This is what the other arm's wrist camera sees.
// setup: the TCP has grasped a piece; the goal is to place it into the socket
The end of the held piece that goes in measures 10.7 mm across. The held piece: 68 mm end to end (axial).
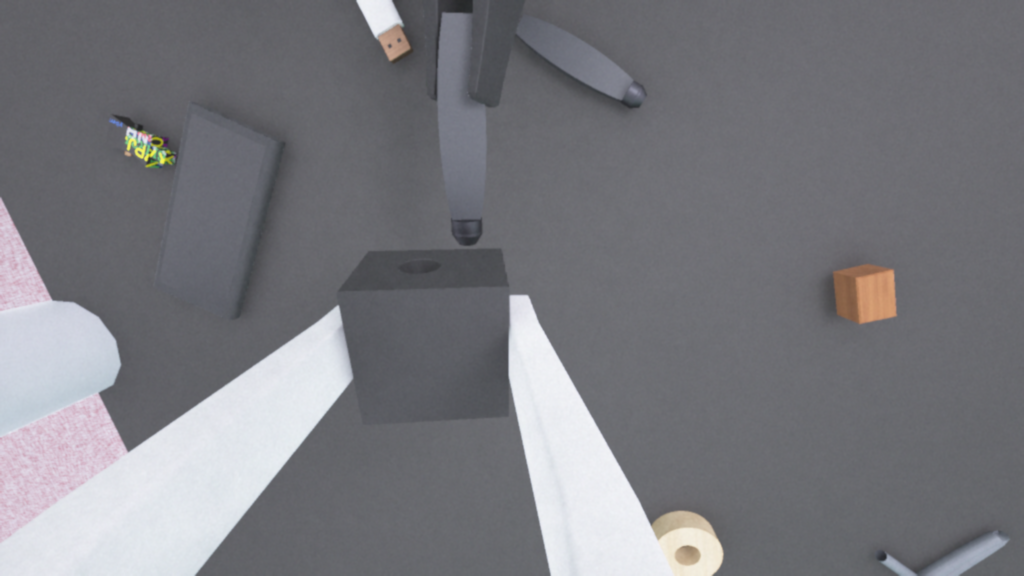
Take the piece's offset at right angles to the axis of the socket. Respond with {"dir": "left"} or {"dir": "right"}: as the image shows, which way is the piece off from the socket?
{"dir": "right"}

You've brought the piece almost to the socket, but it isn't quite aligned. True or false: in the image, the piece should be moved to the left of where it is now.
True

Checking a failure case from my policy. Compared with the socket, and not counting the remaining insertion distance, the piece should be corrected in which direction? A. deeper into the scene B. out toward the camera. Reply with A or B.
B

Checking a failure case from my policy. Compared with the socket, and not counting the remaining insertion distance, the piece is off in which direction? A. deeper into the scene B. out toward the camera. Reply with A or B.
A

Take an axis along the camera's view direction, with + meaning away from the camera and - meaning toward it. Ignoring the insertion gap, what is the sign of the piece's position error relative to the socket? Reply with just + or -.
+
